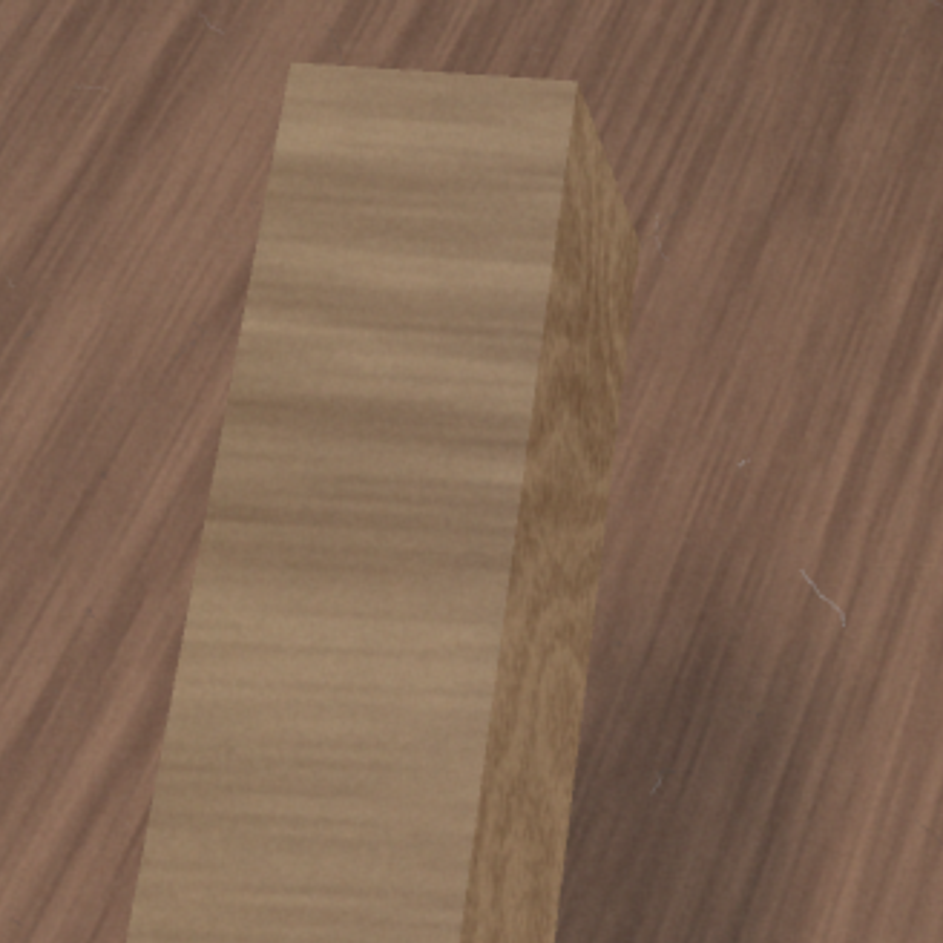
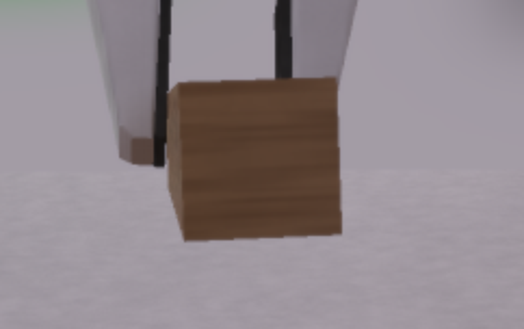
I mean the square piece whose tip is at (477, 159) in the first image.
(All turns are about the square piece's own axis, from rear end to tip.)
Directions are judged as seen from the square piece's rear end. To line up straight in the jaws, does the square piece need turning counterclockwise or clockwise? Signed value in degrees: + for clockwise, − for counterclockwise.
-4

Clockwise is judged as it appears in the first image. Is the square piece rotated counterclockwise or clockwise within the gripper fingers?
clockwise

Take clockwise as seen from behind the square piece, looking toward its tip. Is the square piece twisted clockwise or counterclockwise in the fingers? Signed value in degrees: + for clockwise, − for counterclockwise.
+4
